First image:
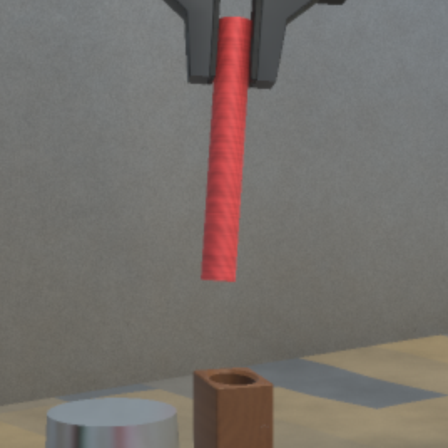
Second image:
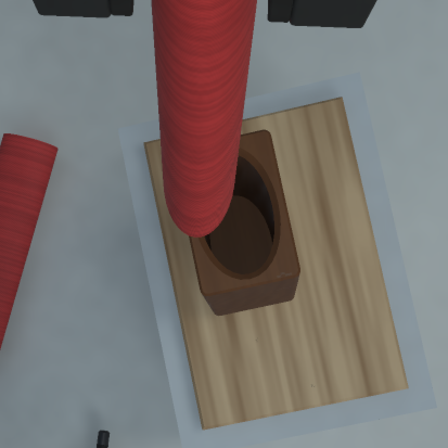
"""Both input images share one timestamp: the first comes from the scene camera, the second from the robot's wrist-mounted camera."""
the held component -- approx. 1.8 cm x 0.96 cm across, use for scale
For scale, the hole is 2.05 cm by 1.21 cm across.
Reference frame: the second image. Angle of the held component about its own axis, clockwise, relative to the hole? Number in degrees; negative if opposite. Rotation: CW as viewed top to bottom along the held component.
14

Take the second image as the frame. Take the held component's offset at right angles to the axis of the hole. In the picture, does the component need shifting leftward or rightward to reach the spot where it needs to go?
It needs shifting rightward.

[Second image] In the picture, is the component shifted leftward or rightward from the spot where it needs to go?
It's shifted leftward.

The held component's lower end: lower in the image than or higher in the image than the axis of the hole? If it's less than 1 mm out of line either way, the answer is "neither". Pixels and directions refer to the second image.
neither

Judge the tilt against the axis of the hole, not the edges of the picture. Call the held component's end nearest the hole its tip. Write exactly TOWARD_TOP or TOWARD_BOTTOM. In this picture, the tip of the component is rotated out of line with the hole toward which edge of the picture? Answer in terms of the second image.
TOWARD_BOTTOM

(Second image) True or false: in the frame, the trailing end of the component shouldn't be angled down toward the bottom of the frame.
False

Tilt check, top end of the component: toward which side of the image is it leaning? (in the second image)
Right

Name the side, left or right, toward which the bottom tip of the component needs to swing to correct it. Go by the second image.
right
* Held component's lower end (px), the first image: (218, 280)
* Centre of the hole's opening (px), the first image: (232, 377)
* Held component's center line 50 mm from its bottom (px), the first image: (229, 98)
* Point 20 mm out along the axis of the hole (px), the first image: (231, 306)
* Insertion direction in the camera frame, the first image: [0.00, 0.98, 0.22]
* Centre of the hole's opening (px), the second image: (235, 212)
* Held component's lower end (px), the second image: (199, 173)
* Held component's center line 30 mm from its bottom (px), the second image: (202, 50)
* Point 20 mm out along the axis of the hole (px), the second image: (230, 182)
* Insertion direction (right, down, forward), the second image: [0.10, 0.08, 0.99]
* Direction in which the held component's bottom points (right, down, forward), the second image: [0.01, 0.25, 0.97]
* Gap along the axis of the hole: 27.4 mm
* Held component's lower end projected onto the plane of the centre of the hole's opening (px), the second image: (212, 215)
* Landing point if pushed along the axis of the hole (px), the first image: (218, 377)
